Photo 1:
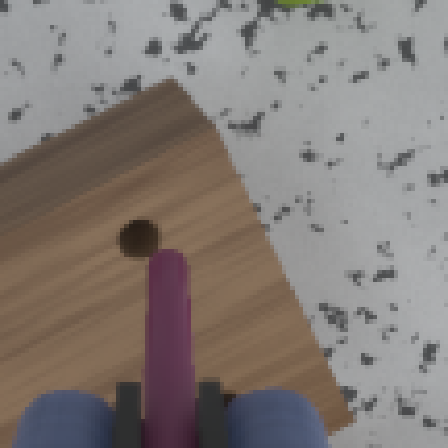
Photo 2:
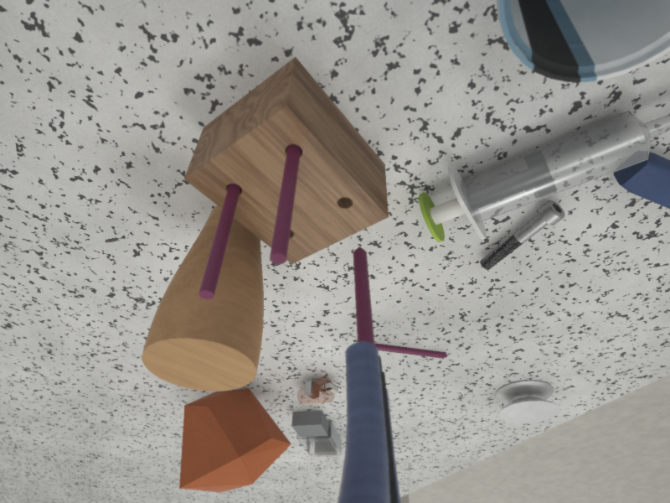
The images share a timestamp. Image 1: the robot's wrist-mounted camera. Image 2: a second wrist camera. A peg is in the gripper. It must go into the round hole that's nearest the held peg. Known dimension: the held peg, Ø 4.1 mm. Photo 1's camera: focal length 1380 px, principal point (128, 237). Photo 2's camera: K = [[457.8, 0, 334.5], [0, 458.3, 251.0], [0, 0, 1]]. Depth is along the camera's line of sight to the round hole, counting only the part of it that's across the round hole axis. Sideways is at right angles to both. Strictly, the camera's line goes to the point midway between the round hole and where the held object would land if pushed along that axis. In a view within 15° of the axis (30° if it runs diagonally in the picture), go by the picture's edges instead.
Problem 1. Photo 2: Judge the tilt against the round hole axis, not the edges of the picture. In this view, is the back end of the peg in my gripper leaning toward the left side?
No

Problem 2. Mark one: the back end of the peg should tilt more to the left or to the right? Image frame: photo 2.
left

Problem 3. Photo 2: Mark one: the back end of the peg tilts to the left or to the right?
right

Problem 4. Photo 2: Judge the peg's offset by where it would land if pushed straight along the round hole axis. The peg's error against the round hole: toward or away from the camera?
Toward

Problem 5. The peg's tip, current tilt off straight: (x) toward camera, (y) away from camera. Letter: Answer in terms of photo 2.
y

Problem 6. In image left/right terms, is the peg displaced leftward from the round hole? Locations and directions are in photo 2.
No

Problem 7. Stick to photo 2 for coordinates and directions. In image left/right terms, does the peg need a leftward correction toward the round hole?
Yes

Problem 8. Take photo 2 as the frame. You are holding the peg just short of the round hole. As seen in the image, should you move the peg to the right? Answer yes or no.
No
